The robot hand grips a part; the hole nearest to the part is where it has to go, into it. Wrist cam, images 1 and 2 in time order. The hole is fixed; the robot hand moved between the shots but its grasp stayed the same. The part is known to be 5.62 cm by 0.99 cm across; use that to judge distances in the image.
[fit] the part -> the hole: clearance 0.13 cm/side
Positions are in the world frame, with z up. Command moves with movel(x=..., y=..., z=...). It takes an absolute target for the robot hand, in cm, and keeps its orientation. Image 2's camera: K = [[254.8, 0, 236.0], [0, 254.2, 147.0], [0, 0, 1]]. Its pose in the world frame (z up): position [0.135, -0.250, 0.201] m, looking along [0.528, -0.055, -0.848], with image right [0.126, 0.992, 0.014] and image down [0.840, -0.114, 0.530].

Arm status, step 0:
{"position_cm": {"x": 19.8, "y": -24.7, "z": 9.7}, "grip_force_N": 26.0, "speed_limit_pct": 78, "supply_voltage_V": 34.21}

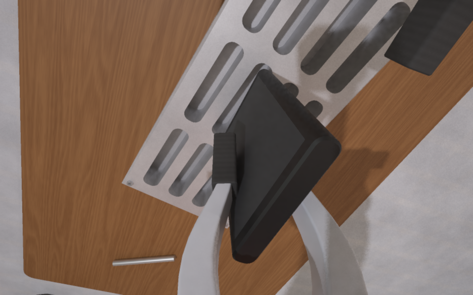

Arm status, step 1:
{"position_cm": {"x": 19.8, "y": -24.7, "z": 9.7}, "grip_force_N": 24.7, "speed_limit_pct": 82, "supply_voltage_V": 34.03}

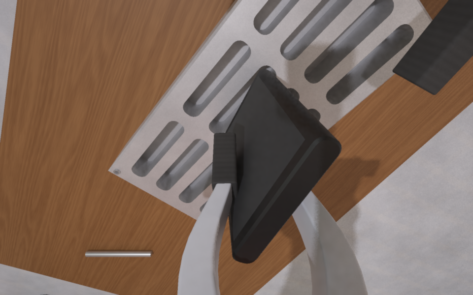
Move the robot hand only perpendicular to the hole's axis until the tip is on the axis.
movel(x=19.6, y=-24.9, z=9.7)
